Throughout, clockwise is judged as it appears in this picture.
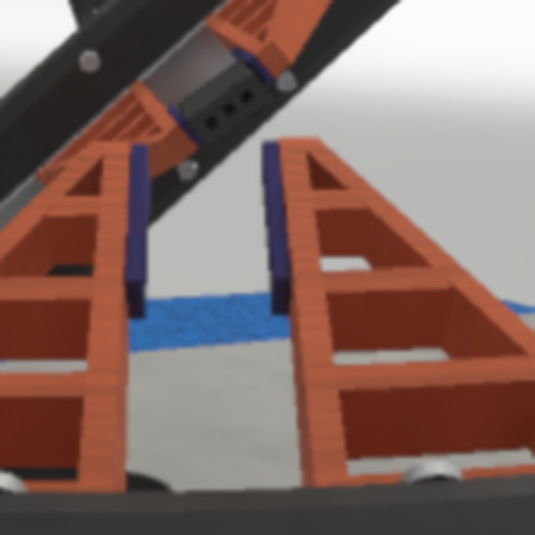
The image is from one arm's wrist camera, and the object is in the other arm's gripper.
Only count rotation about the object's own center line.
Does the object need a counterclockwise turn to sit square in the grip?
yes
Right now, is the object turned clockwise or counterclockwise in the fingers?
clockwise
